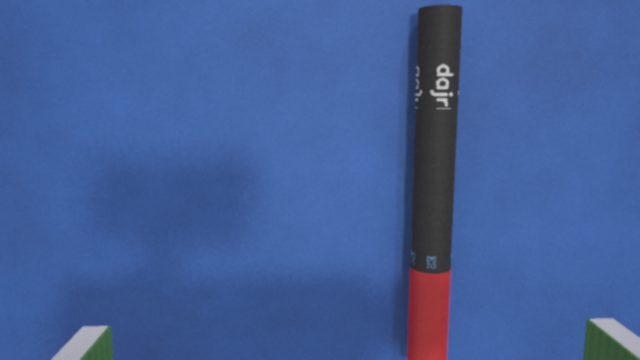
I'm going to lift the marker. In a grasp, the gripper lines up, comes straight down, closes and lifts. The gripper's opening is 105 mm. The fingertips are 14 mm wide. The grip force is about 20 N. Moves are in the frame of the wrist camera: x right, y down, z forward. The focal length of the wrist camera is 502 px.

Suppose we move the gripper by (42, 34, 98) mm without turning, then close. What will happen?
It's held firmly, and lifts cleanly.

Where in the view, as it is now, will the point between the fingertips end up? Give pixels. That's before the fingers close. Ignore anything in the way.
(437, 353)

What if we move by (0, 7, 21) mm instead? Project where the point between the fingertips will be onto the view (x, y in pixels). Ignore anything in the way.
(346, 351)

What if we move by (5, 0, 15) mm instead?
(369, 332)

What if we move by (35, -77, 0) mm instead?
(510, 7)

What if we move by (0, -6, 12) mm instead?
(348, 311)

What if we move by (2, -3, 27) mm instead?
(351, 308)

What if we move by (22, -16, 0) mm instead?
(448, 278)

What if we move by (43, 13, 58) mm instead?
(467, 333)
